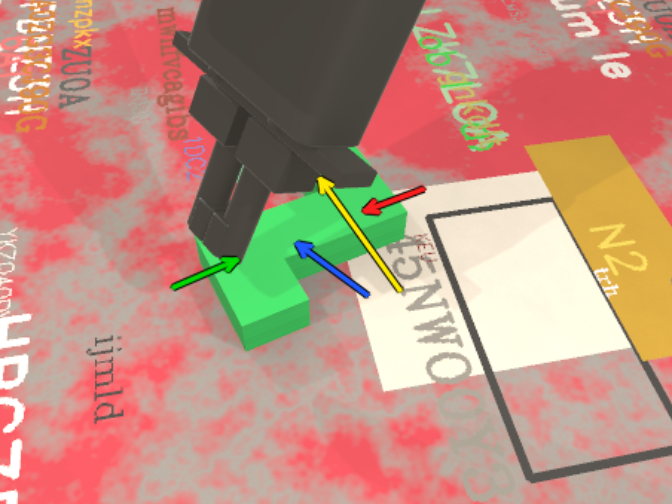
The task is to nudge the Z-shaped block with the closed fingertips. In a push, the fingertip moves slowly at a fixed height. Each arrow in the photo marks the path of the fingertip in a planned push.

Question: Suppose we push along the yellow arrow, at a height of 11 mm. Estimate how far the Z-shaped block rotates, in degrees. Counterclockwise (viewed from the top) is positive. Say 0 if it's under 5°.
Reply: 51
